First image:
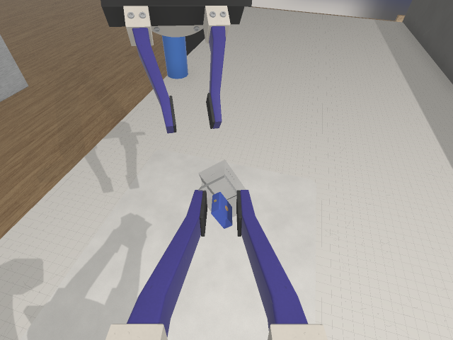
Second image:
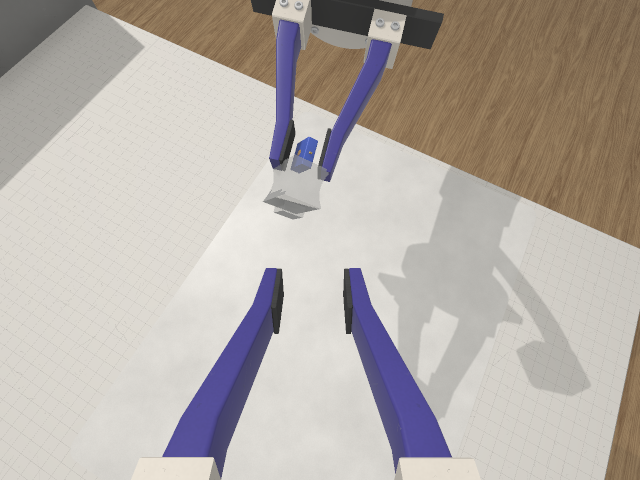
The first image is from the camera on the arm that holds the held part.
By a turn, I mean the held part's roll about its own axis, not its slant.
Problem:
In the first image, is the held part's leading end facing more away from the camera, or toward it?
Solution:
Away
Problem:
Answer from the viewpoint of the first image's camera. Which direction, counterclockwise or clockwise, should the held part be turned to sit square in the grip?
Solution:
Clockwise
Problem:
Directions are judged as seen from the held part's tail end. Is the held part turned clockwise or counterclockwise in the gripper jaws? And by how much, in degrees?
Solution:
Counterclockwise, 31°
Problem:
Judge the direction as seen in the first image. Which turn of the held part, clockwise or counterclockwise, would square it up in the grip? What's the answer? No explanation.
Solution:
Clockwise
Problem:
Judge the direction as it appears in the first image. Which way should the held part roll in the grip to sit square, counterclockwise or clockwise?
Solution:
Clockwise
